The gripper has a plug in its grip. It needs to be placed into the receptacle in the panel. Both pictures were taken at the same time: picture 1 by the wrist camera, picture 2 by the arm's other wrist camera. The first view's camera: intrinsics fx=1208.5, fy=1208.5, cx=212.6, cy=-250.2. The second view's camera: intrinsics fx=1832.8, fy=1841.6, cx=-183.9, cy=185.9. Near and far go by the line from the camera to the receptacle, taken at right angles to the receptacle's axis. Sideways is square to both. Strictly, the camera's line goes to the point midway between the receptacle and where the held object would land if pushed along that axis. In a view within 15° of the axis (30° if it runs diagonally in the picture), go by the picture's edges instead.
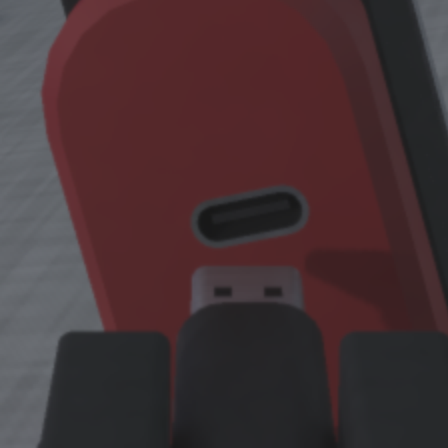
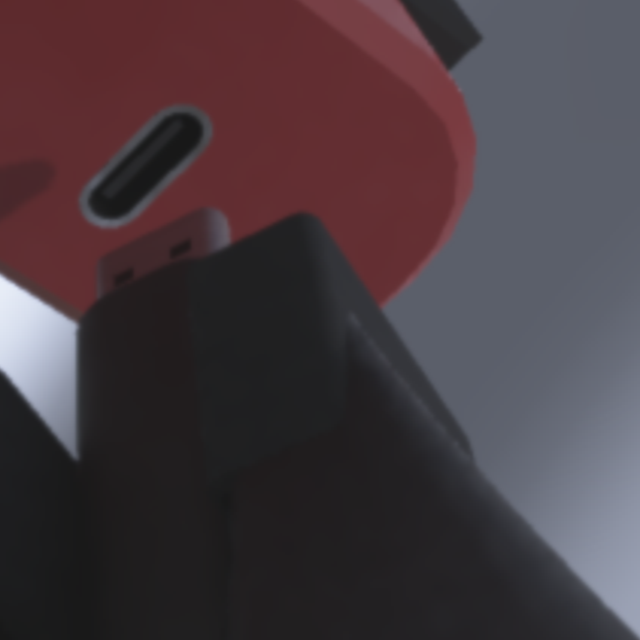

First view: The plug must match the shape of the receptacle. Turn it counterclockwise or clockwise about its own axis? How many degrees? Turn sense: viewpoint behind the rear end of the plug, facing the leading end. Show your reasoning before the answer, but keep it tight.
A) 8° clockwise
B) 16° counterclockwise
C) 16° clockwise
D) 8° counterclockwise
Across its leading end, its midline runs from (192, 278) to (300, 278)
Matched to the receptacle, that would run from (195, 291) to (299, 264)
So it's rolled about 16° clockwise
=> B
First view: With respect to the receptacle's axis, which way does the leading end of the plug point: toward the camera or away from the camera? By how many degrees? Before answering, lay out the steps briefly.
Leading end at (246, 278)
10 mm back along its center line: (250, 372)
If it were straight, that would be at (231, 357)
The difference has a component of 10.9 px away from the camera
At about 13.72 px/mm, that's 10.9 / 13.72 = 0.8 mm
Its rear end leans asin(0.8 / 10) = 5° that way, so its leading end points toward the camera
=> toward, 5°
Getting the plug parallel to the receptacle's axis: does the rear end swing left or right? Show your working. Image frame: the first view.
Leading end at (246, 278)
10 mm back along its center line: (250, 372)
If it were straight, that would be at (231, 357)
The difference has a component of 21.5 px right
At about 14.9 px/mm, that's 21.5 / 14.9 = 1.4 mm
Its rear end leans asin(1.4 / 10) = 8° that way, so its leading end points left
=> left
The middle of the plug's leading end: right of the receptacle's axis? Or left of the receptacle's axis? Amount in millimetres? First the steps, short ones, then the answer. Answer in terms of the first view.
Leading end at (246, 278), receptacle at (249, 216)
Gap along the axis ≈ 8.4 mm
Pushed straight in, it lands at (257, 223)
Its miss has a component of 8.8 px right
Scale that way ≈ 12.18 px/mm
Offset = 8.8 / 12.18 = 0.7 mm
=> right, 0.7 mm
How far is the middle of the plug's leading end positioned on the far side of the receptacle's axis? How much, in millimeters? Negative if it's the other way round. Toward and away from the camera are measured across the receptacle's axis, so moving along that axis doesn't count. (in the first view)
0.4
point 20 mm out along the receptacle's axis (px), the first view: (219, 363)
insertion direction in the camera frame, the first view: [0.13, -0.11, 0.99]
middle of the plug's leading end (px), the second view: (160, 245)
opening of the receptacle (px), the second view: (145, 166)
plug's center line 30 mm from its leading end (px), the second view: (192, 633)
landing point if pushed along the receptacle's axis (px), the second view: (131, 166)
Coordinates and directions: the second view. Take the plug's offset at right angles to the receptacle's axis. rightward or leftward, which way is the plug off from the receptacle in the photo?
leftward
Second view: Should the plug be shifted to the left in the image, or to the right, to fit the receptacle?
It should be shifted to the right.
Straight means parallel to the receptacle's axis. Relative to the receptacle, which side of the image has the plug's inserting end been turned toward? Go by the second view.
Right
